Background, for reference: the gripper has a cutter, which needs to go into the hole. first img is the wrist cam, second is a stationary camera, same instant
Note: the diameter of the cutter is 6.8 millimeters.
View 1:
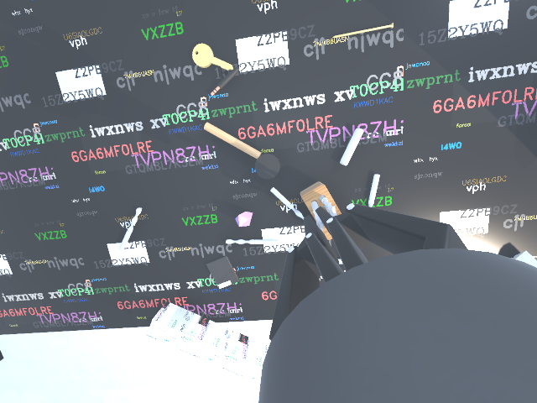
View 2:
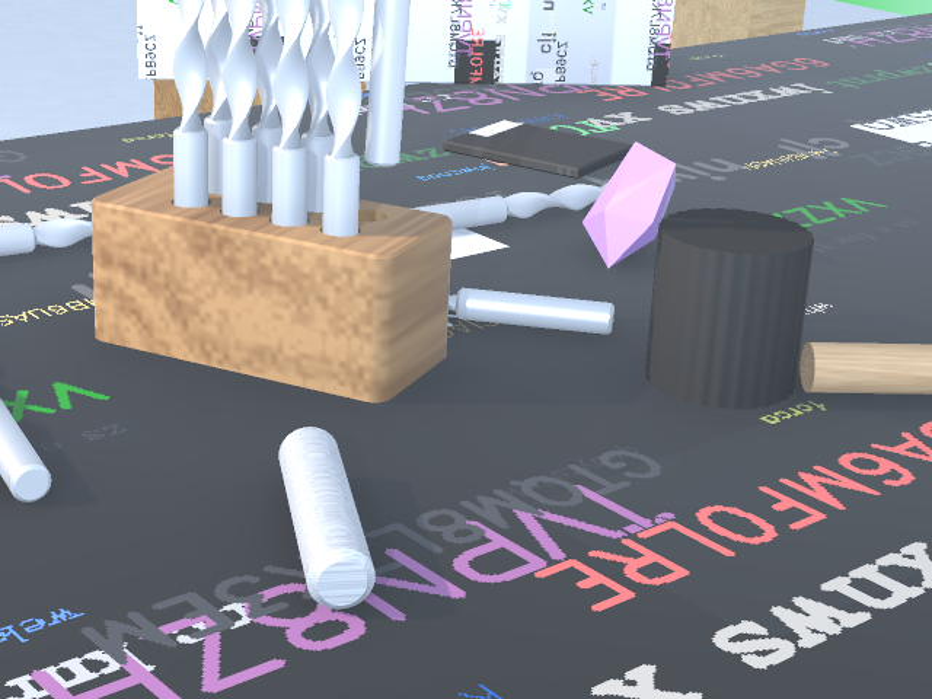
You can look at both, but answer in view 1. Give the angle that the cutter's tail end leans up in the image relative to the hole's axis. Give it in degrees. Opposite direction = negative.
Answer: -2
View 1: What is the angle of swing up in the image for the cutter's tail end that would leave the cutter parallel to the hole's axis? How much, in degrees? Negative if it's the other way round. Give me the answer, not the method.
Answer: 2
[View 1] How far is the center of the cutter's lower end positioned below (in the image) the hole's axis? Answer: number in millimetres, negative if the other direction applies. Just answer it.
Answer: -1.6
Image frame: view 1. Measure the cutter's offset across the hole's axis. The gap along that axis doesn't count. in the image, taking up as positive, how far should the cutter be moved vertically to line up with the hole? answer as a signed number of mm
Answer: -1.6 mm
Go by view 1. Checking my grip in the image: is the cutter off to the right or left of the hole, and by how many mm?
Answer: Left, 2.0 mm
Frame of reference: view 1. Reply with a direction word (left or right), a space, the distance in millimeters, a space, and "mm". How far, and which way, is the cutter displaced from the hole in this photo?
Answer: left 2.0 mm
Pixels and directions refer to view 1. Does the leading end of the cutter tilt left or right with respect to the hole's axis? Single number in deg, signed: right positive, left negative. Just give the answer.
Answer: 4
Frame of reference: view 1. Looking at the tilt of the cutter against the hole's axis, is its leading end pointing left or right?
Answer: Right
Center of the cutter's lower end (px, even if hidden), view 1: (314, 203)
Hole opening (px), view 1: (314, 203)
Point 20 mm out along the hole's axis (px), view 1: (317, 207)
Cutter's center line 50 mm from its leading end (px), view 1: (318, 217)
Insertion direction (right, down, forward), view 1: [0.07, -0.21, 0.98]
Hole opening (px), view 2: (367, 215)
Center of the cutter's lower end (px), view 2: (381, 163)
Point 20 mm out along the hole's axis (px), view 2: (370, 116)
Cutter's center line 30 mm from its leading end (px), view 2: (392, 7)
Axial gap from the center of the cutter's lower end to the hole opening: 10.8 mm
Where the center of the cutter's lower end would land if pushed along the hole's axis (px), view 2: (379, 216)
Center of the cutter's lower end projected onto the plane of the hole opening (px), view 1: (312, 201)
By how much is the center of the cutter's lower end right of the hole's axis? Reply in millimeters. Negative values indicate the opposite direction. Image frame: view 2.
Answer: 2.5
